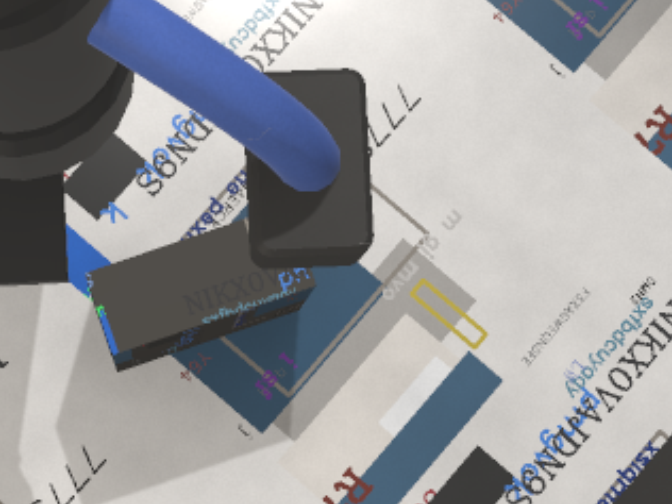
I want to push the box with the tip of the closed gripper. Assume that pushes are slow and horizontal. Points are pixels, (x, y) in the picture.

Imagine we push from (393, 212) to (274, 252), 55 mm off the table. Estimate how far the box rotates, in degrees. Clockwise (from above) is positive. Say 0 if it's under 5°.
0
